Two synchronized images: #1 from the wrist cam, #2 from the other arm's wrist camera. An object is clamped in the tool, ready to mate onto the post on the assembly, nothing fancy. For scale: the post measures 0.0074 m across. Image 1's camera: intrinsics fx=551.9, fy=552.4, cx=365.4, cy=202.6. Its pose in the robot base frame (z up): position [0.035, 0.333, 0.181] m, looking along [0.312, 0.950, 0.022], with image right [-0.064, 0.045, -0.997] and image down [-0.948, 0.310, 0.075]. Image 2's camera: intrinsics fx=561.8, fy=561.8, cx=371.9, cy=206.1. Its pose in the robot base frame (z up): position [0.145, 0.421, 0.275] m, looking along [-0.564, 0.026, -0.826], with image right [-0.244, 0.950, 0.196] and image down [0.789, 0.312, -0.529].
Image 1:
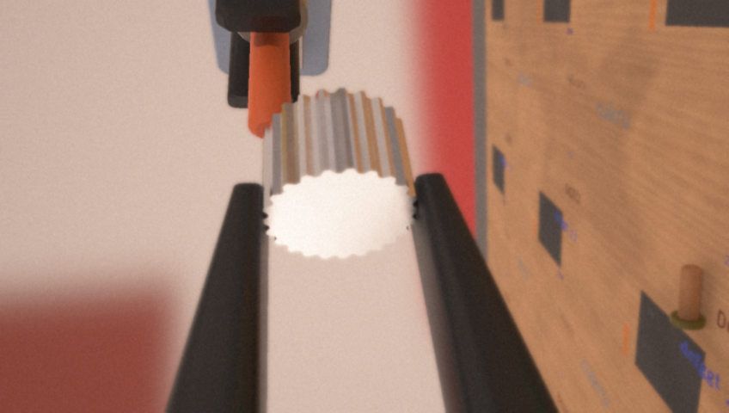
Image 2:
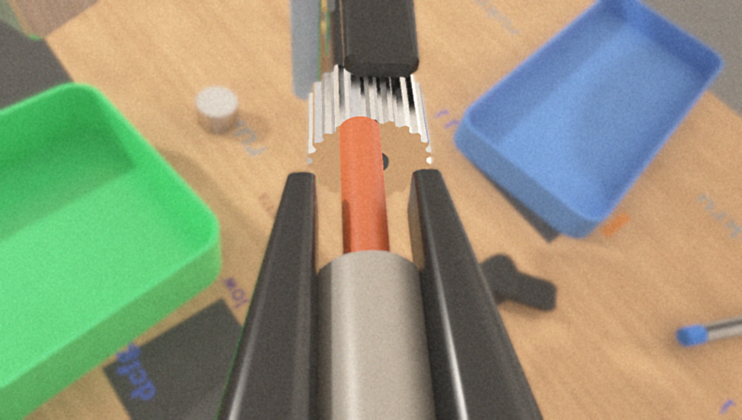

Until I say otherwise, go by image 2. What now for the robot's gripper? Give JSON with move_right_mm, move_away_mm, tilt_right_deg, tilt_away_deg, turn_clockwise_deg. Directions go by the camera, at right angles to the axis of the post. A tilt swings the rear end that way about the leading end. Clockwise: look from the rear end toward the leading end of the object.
{"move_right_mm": -1.6, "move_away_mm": -11.2, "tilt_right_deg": 0, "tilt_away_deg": 0, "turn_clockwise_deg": 0}
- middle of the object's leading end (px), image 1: (334, 140)
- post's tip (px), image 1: (269, 131)
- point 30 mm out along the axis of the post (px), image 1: (269, 292)
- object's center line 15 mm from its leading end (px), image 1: (340, 211)
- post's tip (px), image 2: (359, 125)
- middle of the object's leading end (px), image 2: (369, 163)
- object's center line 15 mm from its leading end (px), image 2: (366, 108)
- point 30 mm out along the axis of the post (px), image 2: (352, 20)
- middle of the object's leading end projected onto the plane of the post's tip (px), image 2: (369, 163)
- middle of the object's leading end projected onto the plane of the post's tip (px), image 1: (334, 140)
